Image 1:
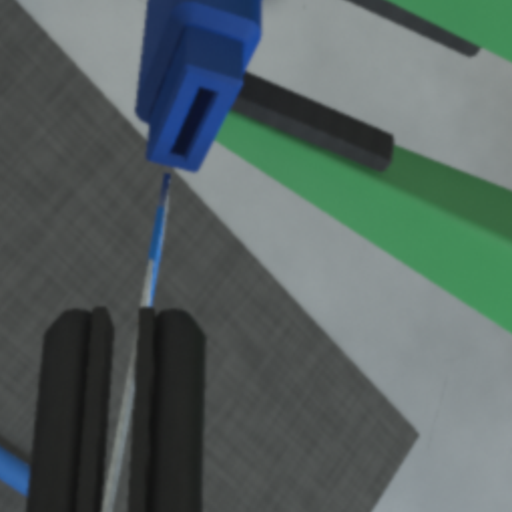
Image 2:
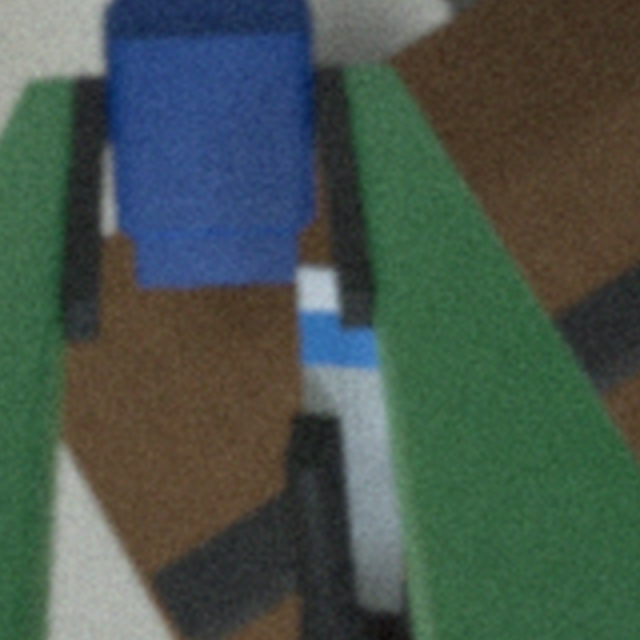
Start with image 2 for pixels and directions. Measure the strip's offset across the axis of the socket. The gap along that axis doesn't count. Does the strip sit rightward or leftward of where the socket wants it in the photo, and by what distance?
Rightward, 10.9 mm
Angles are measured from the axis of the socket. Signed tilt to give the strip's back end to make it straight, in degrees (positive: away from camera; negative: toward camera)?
-4.3°
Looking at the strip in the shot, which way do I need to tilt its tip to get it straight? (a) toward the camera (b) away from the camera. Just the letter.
b
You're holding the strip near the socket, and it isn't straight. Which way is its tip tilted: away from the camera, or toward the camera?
toward
